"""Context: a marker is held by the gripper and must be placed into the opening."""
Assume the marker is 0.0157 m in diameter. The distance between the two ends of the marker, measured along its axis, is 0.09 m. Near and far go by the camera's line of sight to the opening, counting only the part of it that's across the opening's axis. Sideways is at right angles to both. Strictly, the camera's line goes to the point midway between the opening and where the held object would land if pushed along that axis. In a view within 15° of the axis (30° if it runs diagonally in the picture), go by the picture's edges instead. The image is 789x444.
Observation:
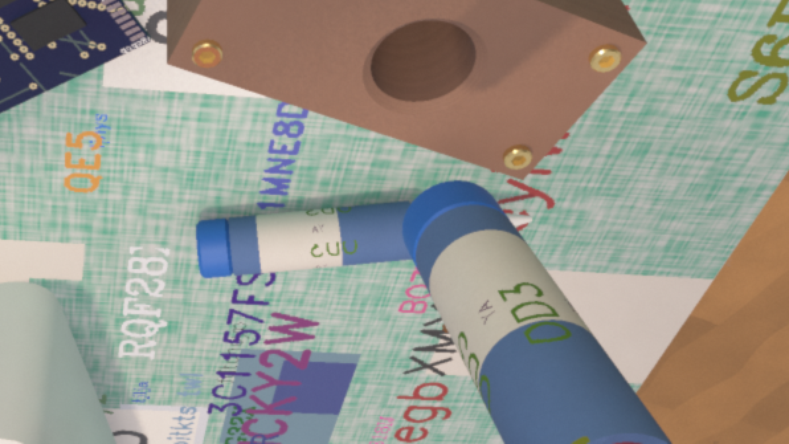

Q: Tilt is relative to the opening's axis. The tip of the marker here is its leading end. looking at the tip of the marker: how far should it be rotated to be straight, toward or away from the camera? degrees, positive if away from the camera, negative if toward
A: -17°
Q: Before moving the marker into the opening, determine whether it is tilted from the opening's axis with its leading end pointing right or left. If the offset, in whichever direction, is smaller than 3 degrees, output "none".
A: Left
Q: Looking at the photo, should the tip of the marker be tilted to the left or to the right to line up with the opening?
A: To the right.
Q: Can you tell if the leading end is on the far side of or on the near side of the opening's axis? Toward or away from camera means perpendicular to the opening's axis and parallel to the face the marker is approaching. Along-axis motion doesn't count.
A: Far side
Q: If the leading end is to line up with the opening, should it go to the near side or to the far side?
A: Near side
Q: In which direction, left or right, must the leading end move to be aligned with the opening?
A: Right
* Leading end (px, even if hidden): (449, 222)
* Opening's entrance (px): (425, 68)
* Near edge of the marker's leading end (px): (436, 186)
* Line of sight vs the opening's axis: 42 degrees
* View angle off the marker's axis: 33 degrees
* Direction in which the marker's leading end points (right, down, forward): [-0.07, -0.35, 0.94]
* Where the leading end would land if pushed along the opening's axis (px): (408, 80)
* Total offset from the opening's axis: 3.9 mm
